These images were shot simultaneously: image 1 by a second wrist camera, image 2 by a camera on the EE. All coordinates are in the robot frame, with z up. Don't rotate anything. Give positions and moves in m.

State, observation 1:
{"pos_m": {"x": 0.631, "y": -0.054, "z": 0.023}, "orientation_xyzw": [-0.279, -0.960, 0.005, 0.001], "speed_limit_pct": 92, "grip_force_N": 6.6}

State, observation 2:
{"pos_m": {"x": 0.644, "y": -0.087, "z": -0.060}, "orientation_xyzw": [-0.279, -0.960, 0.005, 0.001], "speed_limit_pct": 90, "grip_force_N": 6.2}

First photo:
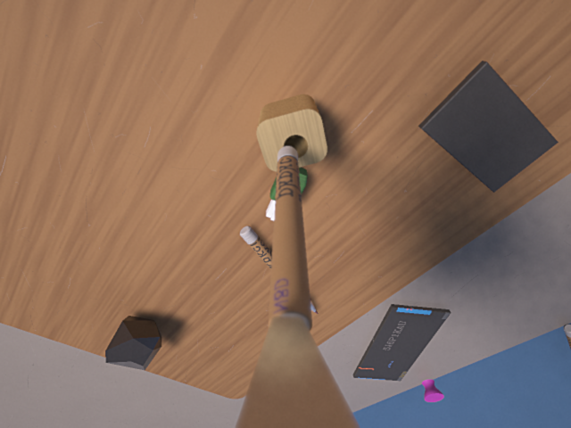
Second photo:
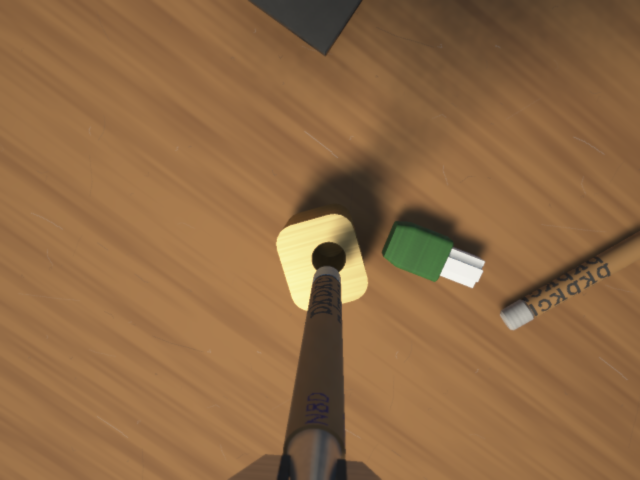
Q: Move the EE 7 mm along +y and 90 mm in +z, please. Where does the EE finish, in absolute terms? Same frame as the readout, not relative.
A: {"x": 0.644, "y": -0.080, "z": 0.030}
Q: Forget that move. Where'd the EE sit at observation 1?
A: {"x": 0.631, "y": -0.054, "z": 0.023}
